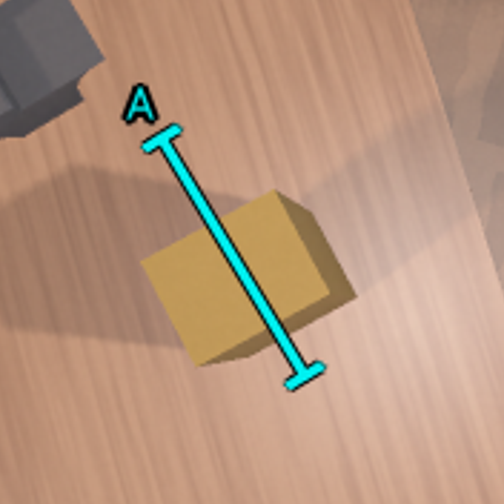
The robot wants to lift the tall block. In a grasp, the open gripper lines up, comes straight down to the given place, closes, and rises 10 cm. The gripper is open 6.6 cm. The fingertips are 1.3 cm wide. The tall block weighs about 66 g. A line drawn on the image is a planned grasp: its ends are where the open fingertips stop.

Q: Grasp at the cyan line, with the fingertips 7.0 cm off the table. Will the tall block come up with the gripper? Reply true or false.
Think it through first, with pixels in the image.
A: Open fingertips: (161, 138) and (304, 375)
Way in: clear.
The fingers overlap it by 0.4 cm from their tips.
Width at the pads: 2.8 cm
Once gripped, the pads press on it head-on.
Weight: about 66 g
Center of mass: (260, 281), 0.2 cm horizontally from the middle of where it's gripped
The pads can hold that.
Answer: true
